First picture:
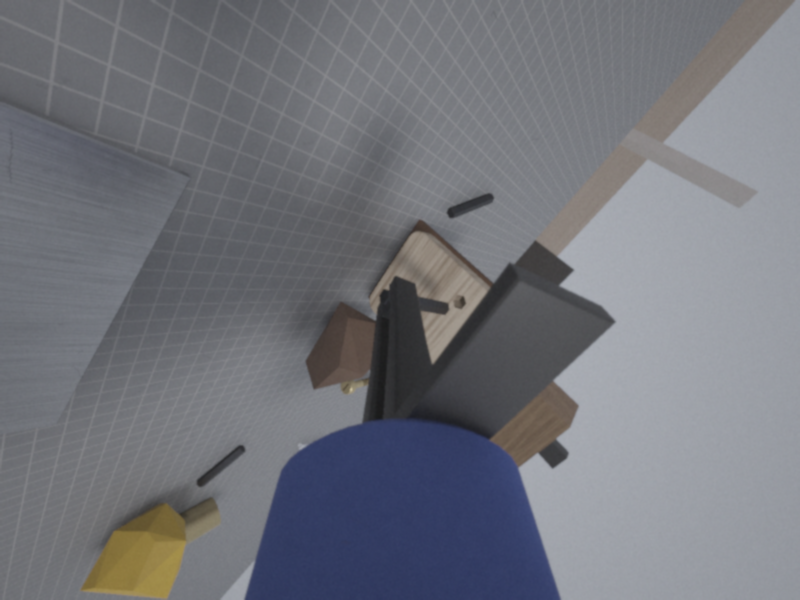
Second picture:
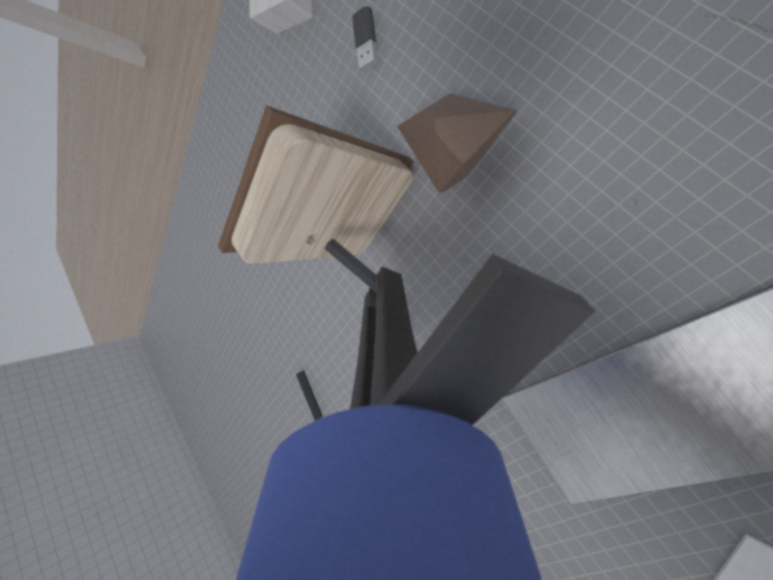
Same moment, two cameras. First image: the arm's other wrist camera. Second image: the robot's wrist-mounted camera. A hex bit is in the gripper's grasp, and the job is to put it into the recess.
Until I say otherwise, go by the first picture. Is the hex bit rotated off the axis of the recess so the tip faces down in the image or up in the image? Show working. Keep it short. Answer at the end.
Tip at [444, 308]
30 mm back along its center line: [406, 301]
If it were straight, that would be at [416, 312]
The difference has a component of 12.3 px up in the image
At about 1.98 px/mm, that's 12.3 / 1.98 = 6.2 mm
Its back end leans asin(6.2 / 30) = 12° that way, so its tip points down in the image
Answer: down

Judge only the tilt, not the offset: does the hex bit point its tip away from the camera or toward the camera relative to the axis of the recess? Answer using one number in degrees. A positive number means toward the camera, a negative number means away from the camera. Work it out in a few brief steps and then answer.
Tip at [444, 308]
30 mm back along its center line: [406, 301]
If it were straight, that would be at [416, 312]
The difference has a component of 9.6 px away from the camera
At about 1.64 px/mm, that's 9.6 / 1.64 = 5.9 mm
Its back end leans asin(5.9 / 30) = 11° that way, so its tip points toward the camera
Answer: 11

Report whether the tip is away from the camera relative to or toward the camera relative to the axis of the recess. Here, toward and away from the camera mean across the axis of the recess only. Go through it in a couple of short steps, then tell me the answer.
The first picture: tip at [444, 308], recess at [459, 302]
The second picture: tip at [329, 243], recess at [313, 238]
Let g be the gap along the axis, d the offset away from the first picture's camera, and s the offset downward in the first picture
s ≈ 2.7 mm
In the first picture it looks 8.6 mm out along the axis: 0.44 g + 0.9 d - 0.01 s = 8.6
In the second picture it looks 6.9 mm out along the axis: 0.83 g + 0.03 d - 0.55 s = 6.9
Solving: g = 9.9 mm, d = 4.7 mm
Answer: away

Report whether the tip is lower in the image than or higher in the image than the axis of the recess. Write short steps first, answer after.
Tip at [444, 308], recess at [459, 302]
Gap along the axis ≈ 9.9 mm
Pushed straight in, it lands at [452, 307]
Its miss has a component of 4.5 px down in the image
Scale that way ≈ 1.69 px/mm
Offset = 4.5 / 1.69 = 2.7 mm
Answer: lower
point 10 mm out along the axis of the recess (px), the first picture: [451, 302]
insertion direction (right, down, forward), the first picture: [0.59, -0.04, 0.81]
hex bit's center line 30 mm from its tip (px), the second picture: [372, 280]
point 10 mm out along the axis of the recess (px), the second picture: [323, 251]
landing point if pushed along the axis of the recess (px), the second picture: [318, 231]
